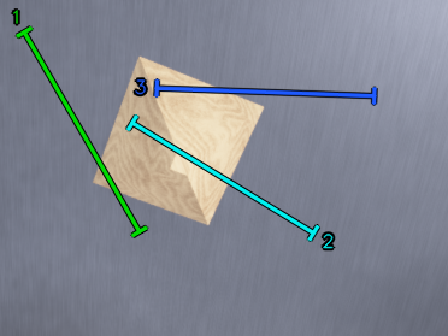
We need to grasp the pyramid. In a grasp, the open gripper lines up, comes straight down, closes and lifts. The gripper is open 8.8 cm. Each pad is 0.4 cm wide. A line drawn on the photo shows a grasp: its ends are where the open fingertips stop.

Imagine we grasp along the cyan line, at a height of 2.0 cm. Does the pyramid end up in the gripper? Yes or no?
No
